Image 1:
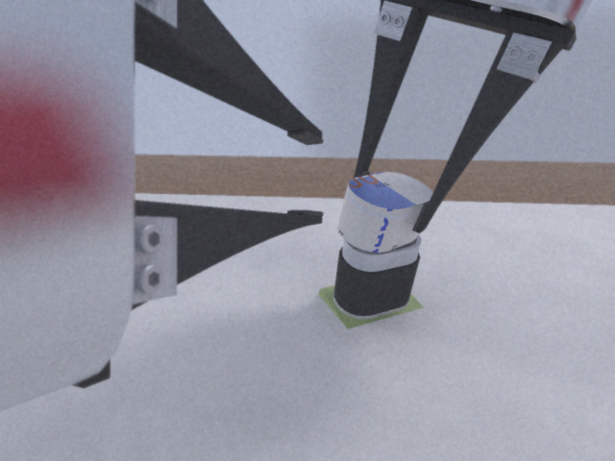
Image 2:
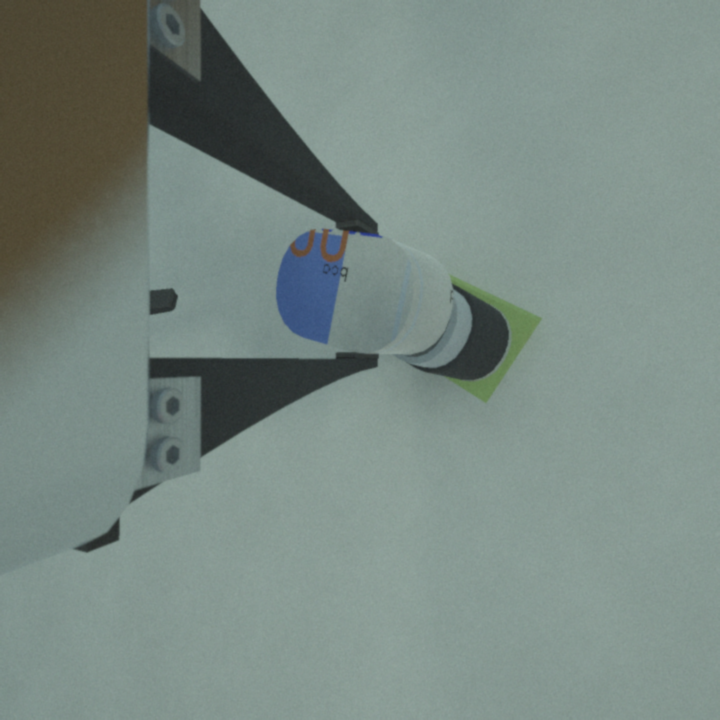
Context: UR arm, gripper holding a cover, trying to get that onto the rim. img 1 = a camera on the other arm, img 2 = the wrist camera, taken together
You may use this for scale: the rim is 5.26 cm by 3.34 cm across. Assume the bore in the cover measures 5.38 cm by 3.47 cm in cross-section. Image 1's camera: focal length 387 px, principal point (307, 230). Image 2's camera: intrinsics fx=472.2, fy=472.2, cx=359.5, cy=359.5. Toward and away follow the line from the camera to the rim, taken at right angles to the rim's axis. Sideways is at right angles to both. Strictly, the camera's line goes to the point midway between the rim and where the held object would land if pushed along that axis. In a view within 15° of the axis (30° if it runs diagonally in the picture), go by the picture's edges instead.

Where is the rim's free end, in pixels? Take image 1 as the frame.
(383, 237)
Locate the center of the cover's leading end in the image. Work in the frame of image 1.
(377, 230)
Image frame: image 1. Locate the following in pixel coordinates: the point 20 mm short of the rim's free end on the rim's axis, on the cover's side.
(388, 211)
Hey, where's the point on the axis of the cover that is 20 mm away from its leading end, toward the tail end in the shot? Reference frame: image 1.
(386, 203)
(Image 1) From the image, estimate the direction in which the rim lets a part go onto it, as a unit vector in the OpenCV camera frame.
[-0.06, 0.85, 0.52]
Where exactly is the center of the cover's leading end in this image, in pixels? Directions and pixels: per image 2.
(384, 298)
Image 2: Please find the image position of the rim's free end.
(398, 309)
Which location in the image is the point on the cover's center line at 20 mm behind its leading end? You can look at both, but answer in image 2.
(355, 292)
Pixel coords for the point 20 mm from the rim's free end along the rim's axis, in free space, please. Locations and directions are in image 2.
(369, 298)
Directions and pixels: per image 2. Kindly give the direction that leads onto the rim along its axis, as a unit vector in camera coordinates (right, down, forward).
[0.59, 0.12, 0.80]
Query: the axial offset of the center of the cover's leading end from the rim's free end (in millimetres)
5.9
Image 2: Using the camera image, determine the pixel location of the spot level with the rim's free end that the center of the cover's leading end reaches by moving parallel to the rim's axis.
(392, 301)
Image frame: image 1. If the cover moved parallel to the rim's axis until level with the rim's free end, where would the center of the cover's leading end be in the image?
(376, 237)
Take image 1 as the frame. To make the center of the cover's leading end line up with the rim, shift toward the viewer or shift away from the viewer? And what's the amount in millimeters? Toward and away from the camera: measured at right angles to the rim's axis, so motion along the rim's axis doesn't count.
1.6 mm away
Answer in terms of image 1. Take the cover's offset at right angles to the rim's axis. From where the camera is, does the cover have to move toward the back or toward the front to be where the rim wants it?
back
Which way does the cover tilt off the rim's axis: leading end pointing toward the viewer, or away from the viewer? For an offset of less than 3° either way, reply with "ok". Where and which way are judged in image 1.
ok
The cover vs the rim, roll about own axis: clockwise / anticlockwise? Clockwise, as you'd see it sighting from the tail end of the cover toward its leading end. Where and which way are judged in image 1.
Anticlockwise
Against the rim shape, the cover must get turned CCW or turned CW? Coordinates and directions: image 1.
CW
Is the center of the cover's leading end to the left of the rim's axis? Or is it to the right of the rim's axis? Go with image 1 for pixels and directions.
Left
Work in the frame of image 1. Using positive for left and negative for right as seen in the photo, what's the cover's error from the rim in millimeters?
+4.5 mm
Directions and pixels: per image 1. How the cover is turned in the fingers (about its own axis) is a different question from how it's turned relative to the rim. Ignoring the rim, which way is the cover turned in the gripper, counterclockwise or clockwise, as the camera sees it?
It's turned clockwise in the gripper.
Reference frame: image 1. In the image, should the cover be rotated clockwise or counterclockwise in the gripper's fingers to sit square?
counterclockwise
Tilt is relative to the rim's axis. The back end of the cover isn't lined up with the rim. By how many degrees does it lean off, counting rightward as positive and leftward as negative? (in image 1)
+8°
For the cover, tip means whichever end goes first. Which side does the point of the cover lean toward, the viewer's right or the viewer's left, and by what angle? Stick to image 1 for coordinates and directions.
The viewer's left, 8°
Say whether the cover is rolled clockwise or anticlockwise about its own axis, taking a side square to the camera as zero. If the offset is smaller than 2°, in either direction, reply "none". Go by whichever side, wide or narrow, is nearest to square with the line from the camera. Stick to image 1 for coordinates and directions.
Clockwise
